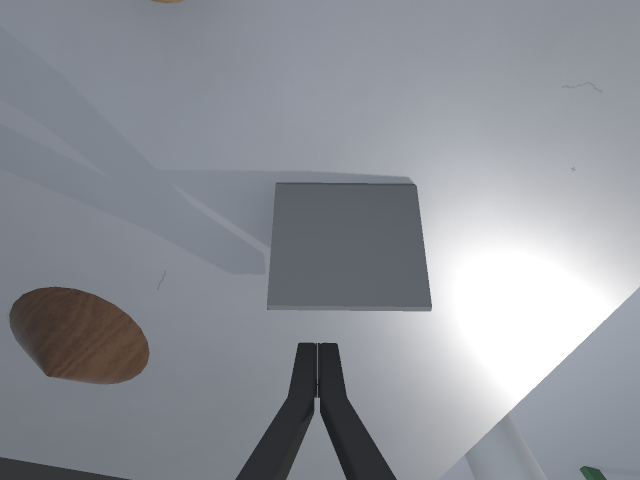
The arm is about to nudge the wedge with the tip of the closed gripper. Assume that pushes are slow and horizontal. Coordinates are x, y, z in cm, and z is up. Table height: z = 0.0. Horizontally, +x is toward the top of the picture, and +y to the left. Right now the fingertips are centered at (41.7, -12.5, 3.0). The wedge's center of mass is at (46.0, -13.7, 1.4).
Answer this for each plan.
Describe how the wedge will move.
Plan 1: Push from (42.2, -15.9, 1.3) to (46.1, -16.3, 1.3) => It slides, and turns counterclockwise by about 30° (seen from above).
